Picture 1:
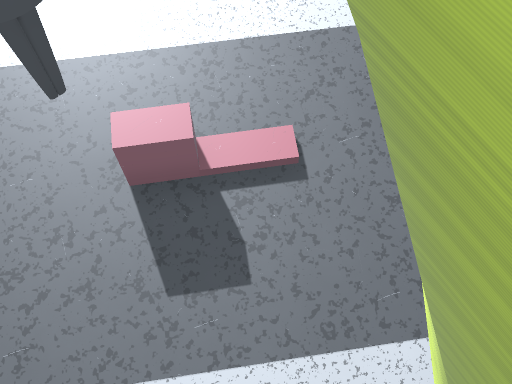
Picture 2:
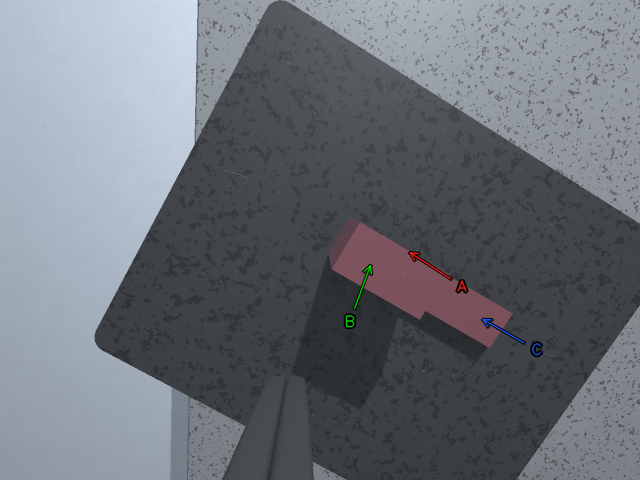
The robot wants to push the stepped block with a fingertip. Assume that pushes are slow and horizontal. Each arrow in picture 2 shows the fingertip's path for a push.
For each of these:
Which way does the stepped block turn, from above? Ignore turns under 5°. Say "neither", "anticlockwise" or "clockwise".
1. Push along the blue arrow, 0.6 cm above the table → neither
